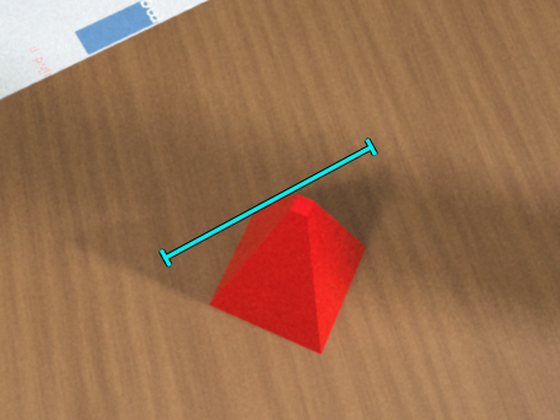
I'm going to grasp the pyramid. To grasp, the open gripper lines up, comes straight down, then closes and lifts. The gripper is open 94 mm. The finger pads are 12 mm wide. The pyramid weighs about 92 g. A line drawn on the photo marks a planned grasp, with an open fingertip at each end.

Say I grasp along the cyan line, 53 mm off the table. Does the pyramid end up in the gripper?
No
